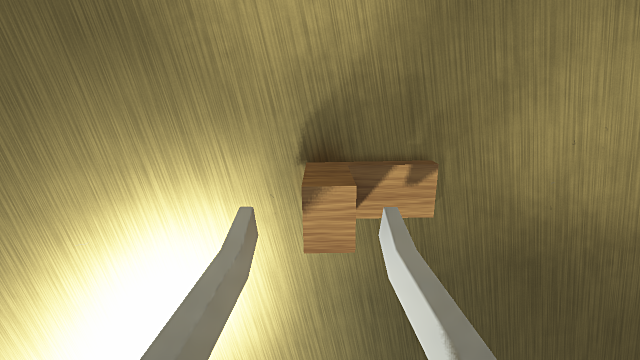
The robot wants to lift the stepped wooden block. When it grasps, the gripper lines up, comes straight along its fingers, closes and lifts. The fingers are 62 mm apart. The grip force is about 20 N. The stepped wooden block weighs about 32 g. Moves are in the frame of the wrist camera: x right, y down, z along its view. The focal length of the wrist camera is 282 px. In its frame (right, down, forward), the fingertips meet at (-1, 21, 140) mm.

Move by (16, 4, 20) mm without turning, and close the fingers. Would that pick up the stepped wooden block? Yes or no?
Yes

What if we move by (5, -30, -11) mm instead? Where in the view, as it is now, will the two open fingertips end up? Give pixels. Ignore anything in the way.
(262, 160) and (398, 160)

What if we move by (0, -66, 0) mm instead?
(256, 88) and (380, 89)

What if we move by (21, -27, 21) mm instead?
(300, 169) and (408, 169)

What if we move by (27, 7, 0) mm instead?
(309, 236) and (434, 236)

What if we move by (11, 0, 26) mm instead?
(285, 215) and (390, 215)

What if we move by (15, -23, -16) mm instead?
(282, 174) and (423, 174)

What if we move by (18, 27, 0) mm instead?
(291, 277) and (416, 277)
